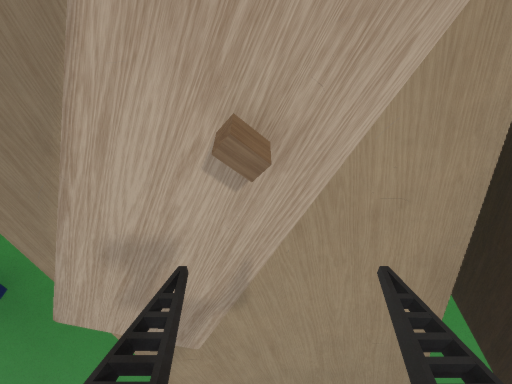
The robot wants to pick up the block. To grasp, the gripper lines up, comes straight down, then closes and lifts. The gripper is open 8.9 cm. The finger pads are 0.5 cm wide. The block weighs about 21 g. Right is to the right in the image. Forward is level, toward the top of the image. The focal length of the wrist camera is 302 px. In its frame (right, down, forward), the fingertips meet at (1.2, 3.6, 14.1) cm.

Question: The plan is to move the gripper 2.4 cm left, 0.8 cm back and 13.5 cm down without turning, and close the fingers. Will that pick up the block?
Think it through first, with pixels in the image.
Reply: Open fingertips: (189, 138) and (296, 138)
Their height above the table: 1.2 cm
Way in: clear.
The fingers overlap it by 2.3 cm from their tips.
Width at the pads: 3.9 cm
Once gripped, the pads press on it about 10° from head-on.
Weight: about 21 g
Center of mass: (242, 147), 0.7 cm horizontally from the middle of where it's gripped
The pads can hold that.
Answer: Yes.

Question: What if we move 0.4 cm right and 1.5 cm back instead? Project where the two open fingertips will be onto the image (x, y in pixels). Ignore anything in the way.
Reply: (199, 287) and (378, 287)

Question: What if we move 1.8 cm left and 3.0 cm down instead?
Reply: (165, 223) and (329, 223)

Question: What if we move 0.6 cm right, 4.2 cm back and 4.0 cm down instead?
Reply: (216, 256) and (352, 256)
